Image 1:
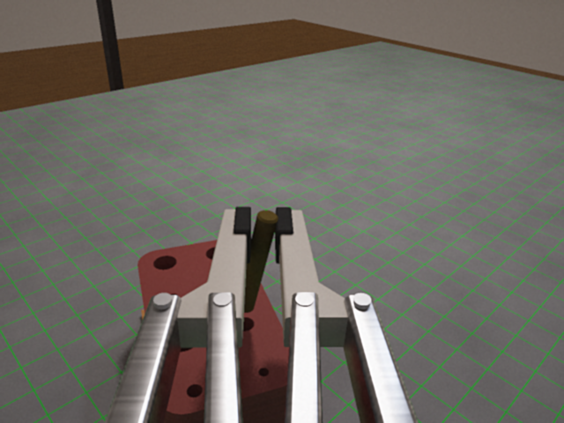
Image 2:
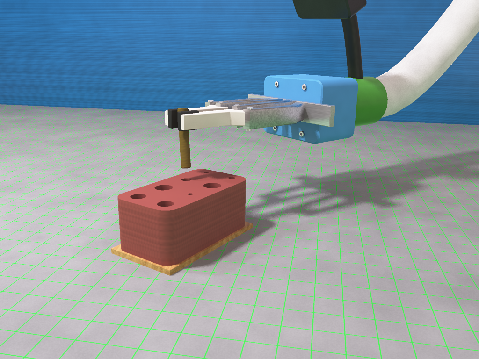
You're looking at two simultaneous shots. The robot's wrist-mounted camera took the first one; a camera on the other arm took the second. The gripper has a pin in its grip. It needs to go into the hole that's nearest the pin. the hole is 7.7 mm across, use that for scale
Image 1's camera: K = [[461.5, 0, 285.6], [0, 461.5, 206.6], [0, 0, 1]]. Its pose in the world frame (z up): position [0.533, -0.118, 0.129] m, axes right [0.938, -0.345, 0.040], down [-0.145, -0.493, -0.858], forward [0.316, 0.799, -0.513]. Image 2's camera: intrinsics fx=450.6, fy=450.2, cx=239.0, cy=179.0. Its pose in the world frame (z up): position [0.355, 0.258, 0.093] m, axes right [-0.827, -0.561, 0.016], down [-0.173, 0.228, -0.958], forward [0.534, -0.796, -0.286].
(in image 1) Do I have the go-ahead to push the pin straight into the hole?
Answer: Not yet. Swing the pin's rear end 10° to the left and 4° away from the viewer, pivoting on its lower end. Then slide it straight in.
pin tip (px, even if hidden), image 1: [244, 306]
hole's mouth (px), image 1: [244, 324]
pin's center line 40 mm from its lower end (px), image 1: [265, 225]
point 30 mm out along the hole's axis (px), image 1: [244, 264]
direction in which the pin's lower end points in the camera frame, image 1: [-0.23, 0.81, 0.55]
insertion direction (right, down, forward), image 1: [-0.04, 0.86, 0.51]
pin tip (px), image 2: [186, 168]
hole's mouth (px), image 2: [186, 179]
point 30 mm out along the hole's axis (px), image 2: [185, 140]
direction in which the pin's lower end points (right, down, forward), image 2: [0.05, 0.99, 0.10]
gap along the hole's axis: 9.0 mm
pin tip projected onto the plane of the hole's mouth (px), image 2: [186, 179]
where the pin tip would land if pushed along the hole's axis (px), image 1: [244, 323]
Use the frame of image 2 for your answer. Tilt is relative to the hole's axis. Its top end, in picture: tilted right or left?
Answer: left
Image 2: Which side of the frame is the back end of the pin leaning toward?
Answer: Left
